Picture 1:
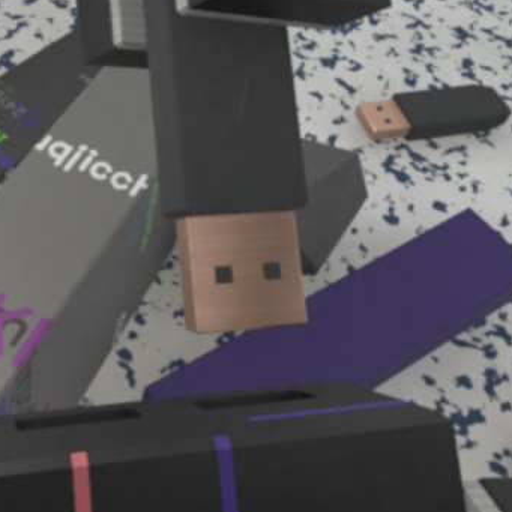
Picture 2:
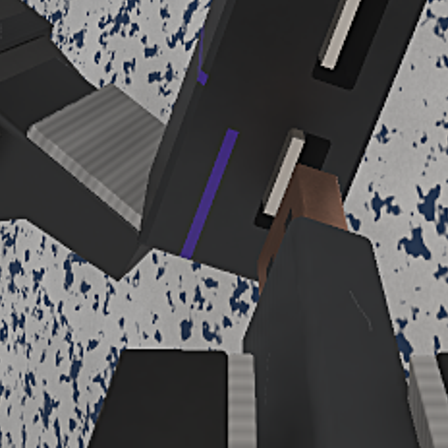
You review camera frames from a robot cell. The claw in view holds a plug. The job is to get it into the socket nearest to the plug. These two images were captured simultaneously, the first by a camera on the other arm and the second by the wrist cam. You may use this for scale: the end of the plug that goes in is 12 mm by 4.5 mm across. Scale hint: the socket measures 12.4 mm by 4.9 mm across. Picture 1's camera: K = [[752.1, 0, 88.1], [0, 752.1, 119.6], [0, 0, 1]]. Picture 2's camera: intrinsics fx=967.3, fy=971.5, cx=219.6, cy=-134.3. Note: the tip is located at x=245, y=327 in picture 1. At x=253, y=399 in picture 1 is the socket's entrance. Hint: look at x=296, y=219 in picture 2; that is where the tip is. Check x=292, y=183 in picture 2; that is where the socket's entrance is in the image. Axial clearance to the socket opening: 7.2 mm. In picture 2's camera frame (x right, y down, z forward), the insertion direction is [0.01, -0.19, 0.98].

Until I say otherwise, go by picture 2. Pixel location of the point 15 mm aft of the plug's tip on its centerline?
x=308, y=313
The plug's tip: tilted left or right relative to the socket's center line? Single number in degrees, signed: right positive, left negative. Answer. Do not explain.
0
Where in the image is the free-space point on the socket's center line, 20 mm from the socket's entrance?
x=306, y=297
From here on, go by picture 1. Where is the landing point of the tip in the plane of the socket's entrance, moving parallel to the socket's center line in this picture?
x=253, y=399
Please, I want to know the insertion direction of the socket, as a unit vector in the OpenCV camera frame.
[0.07, 0.98, -0.17]
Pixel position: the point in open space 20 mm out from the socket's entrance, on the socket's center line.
x=233, y=206
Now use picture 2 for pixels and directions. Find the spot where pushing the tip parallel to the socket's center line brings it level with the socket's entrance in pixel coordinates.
x=292, y=182
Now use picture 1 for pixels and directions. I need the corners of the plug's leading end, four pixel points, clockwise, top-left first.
x=184, y=330, x=290, y=321, x=308, y=324, x=197, y=334
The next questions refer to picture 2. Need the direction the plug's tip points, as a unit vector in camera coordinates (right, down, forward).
[0.01, -0.19, 0.98]
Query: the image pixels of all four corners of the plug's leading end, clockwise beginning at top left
x=296, y=161, x=337, y=175, x=297, y=275, x=256, y=262
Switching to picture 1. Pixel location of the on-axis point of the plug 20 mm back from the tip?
x=226, y=140
